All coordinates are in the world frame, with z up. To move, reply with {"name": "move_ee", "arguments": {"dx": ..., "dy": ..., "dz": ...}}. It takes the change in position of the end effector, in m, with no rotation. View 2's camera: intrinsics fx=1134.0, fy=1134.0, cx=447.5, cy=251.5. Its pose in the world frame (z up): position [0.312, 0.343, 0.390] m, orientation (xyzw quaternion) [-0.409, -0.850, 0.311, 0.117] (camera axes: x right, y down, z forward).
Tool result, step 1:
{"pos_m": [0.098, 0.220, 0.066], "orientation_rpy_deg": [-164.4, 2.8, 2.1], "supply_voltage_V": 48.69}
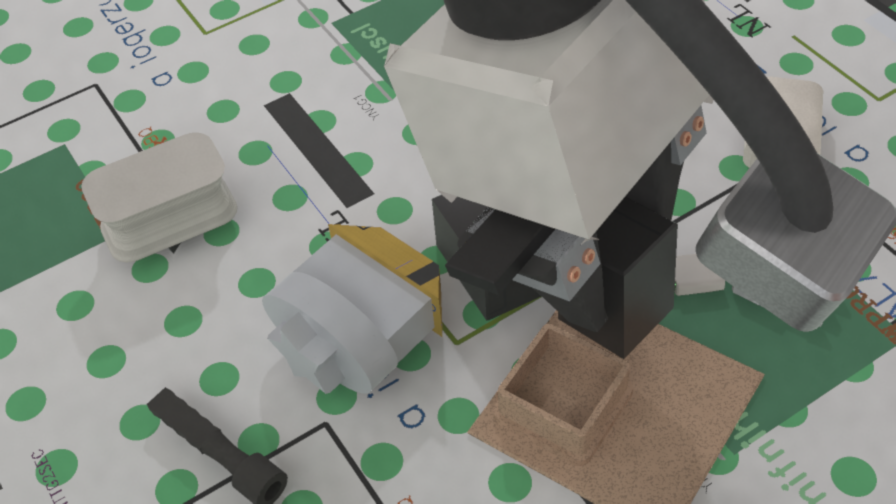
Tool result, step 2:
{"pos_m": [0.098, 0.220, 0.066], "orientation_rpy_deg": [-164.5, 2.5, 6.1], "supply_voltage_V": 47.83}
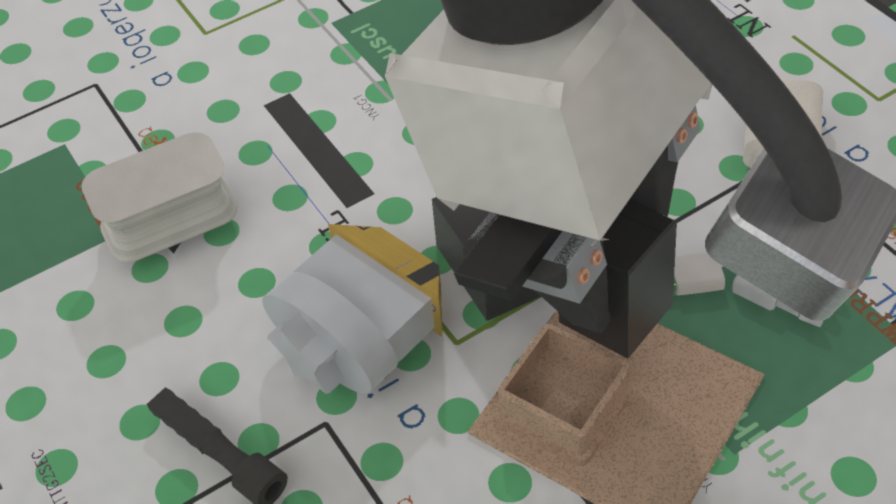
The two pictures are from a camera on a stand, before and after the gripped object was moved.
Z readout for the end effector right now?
0.066
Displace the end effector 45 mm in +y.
{"name": "move_ee", "arguments": {"dx": 0.000, "dy": 0.045, "dz": 0.000}}
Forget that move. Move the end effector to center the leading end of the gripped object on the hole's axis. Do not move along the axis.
{"name": "move_ee", "arguments": {"dx": 0.030, "dy": -0.002, "dz": 0.000}}
